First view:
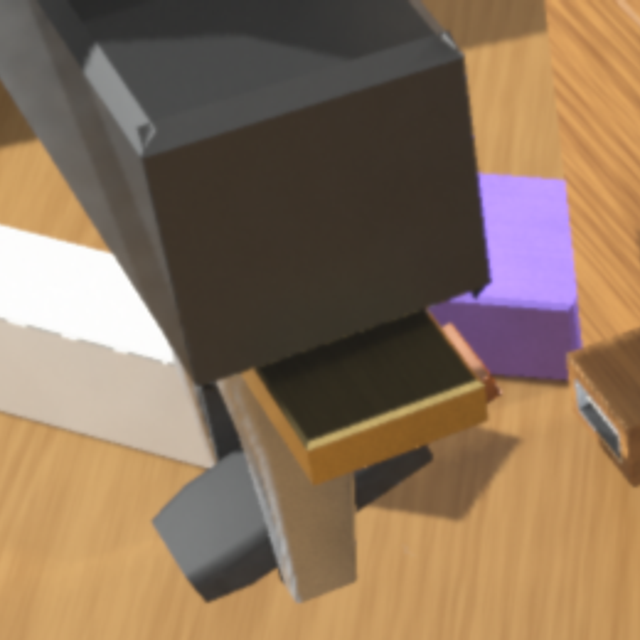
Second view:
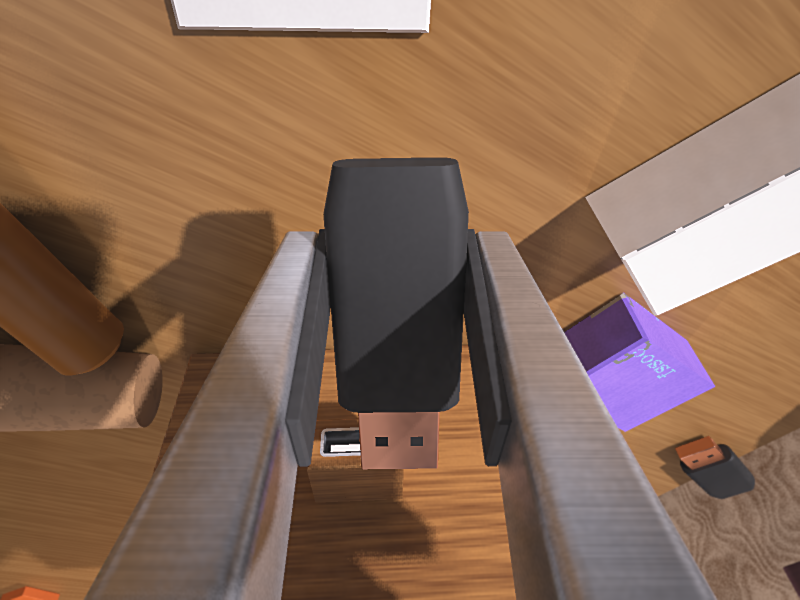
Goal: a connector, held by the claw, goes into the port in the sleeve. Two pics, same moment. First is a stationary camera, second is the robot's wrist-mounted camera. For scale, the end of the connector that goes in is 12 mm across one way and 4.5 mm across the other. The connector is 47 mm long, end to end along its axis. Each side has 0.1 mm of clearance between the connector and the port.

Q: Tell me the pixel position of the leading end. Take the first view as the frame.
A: [476, 357]
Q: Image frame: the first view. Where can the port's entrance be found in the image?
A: [598, 421]
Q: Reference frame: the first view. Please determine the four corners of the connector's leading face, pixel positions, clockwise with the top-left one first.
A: [450, 321], [490, 373], [504, 394], [463, 342]
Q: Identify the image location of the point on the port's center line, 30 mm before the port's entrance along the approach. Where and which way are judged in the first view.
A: [391, 499]
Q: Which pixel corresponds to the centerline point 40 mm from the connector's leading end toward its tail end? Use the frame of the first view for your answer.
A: [221, 532]
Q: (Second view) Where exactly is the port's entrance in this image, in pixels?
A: [355, 441]
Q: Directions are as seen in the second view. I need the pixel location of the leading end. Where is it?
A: [399, 459]
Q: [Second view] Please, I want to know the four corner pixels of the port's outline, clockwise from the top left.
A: [324, 431], [386, 429], [387, 451], [323, 453]
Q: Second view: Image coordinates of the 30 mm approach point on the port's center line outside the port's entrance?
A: [344, 339]
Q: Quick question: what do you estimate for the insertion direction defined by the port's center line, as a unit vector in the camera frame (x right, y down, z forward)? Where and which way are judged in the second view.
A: [0.00, 0.71, 0.70]
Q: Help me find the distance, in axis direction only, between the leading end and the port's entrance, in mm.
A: 12.9 mm
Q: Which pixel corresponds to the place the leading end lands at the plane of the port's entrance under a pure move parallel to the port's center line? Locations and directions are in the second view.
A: [398, 494]
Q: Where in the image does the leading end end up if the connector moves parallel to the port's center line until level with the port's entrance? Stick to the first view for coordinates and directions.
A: [565, 326]
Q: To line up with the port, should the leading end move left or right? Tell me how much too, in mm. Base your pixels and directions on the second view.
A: left, 7.5 mm
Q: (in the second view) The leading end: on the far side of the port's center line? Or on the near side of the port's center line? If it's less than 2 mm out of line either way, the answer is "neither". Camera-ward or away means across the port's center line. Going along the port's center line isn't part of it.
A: near side
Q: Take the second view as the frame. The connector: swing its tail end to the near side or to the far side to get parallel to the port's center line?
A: near side
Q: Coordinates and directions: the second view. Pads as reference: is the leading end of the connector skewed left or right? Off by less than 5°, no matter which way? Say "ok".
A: ok
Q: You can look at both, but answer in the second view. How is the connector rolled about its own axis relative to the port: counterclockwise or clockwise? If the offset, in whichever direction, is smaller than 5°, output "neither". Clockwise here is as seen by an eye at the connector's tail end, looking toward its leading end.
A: neither
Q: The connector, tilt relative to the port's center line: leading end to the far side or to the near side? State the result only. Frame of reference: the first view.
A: near side
